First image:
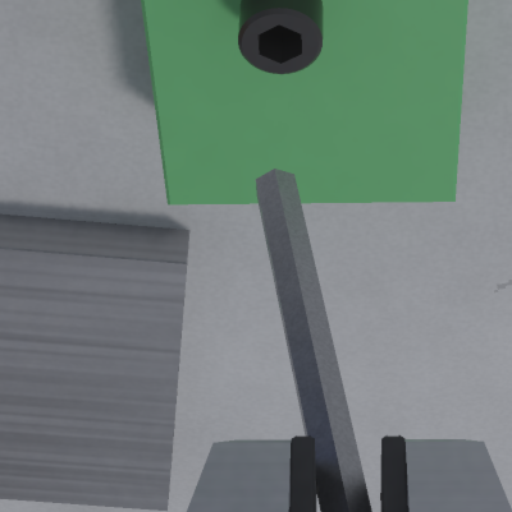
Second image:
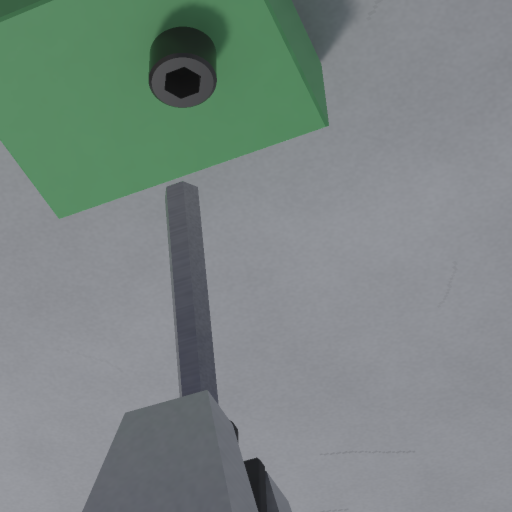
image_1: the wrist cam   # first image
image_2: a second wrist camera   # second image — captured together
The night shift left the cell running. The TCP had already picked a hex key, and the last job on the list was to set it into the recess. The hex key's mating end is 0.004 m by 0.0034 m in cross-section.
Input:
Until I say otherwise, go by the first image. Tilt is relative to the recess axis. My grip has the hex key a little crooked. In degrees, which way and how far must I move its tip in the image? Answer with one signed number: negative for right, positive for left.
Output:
-10°
